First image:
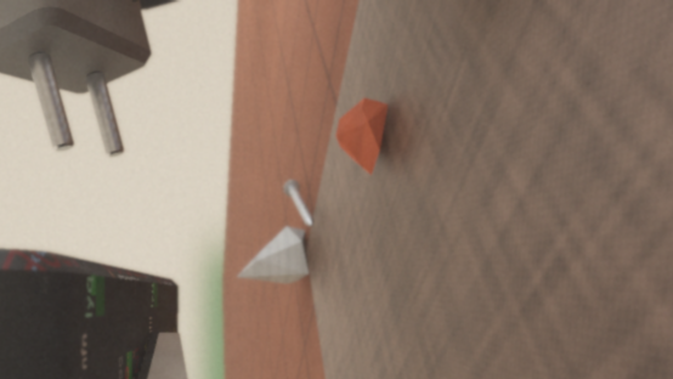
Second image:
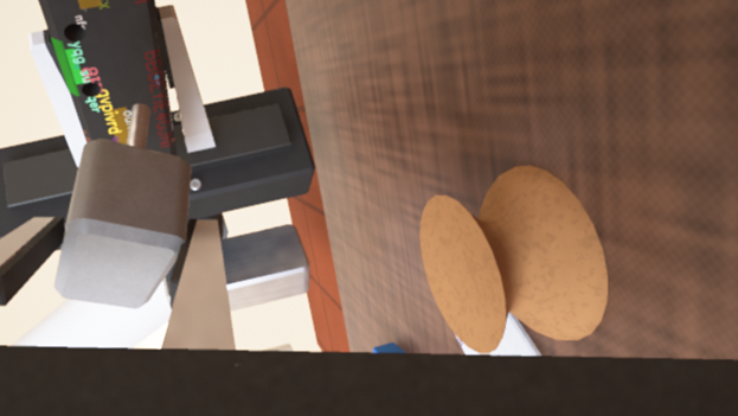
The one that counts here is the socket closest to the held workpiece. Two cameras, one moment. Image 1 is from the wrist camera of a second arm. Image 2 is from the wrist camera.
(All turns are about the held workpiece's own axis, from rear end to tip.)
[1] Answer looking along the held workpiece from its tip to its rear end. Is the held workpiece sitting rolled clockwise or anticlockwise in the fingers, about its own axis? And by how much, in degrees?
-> anticlockwise, 21 deg
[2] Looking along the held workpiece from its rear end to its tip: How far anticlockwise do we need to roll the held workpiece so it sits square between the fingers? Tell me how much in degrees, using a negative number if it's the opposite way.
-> +21
